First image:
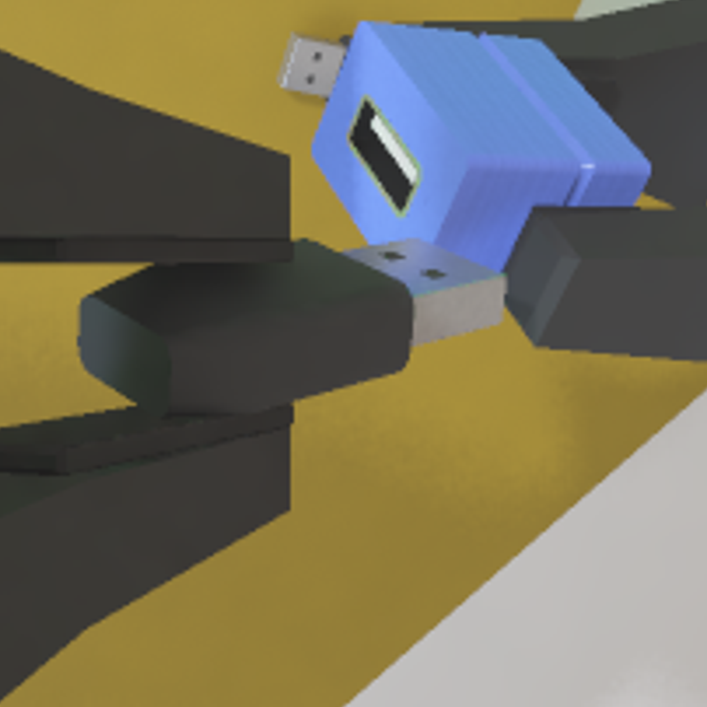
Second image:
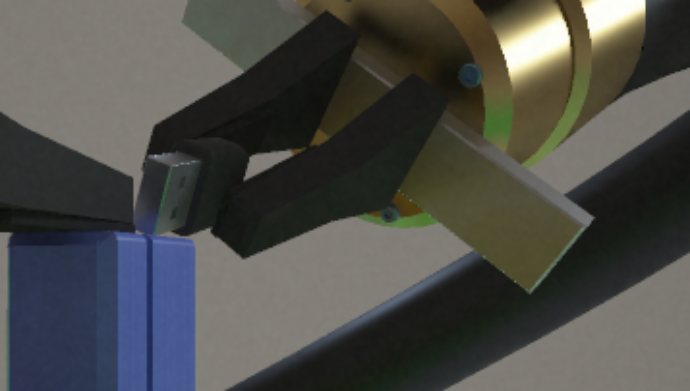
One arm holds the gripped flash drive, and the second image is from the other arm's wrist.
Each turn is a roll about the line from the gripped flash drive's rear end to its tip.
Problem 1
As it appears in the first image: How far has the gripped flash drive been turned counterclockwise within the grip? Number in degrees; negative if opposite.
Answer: -17
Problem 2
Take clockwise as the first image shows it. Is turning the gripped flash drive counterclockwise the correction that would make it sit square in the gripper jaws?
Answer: yes
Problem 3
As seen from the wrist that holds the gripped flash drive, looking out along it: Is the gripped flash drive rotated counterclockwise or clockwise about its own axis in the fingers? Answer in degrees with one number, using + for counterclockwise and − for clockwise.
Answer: -17
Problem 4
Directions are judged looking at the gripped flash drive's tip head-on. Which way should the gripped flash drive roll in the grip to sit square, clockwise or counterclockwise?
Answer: clockwise
